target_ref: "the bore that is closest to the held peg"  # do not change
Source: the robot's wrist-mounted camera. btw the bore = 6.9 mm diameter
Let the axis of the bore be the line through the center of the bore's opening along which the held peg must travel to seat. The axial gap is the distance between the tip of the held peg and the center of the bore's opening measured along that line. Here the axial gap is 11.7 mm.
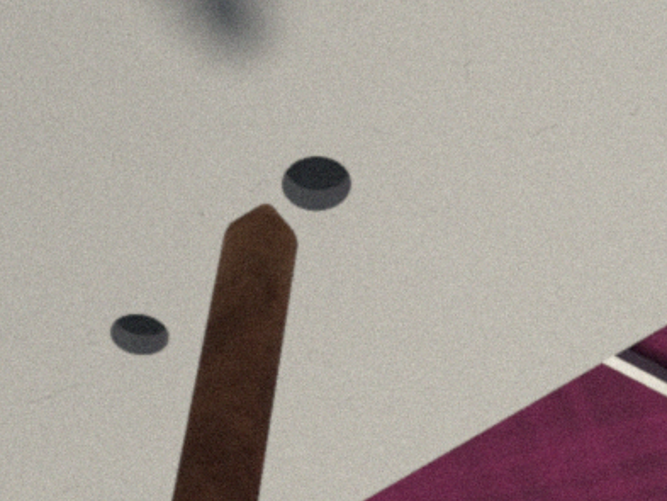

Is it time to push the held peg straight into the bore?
No. Tilt the held peg's tail end 3° right, pivoting on its leading end. Move the held peg 4.5 mm right and 6.7 mm farther from the camera. Then guide it straight in.
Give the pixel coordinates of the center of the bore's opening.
(316, 184)
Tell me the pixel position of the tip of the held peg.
(265, 211)
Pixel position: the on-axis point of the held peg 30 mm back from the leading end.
(219, 473)
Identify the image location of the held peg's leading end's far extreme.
(265, 219)
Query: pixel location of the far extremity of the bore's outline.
(313, 211)
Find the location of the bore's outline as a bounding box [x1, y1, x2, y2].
[281, 156, 351, 211]
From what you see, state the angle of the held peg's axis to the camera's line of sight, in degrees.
42°
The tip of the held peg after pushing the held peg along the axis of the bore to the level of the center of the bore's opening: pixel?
(274, 126)
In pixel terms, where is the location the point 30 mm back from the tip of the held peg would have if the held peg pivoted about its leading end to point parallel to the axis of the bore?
(240, 476)
